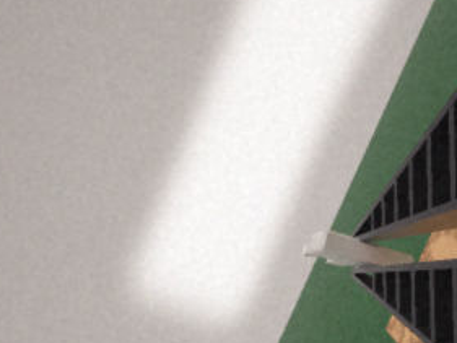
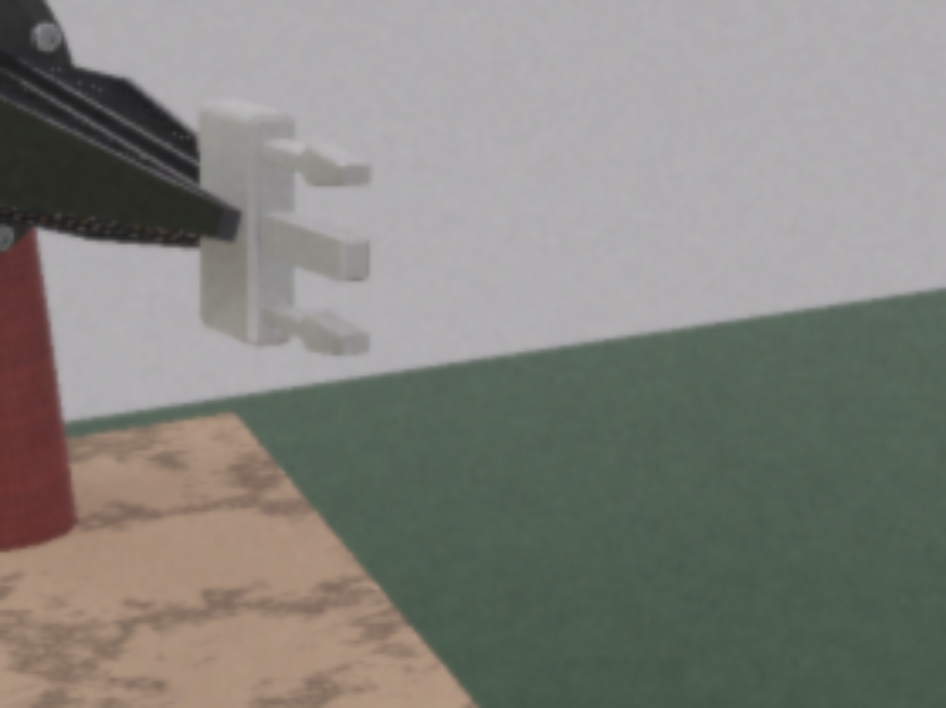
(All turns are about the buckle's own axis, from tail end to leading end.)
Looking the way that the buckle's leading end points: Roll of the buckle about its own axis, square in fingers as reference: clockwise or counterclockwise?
clockwise
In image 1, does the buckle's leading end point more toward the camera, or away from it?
away
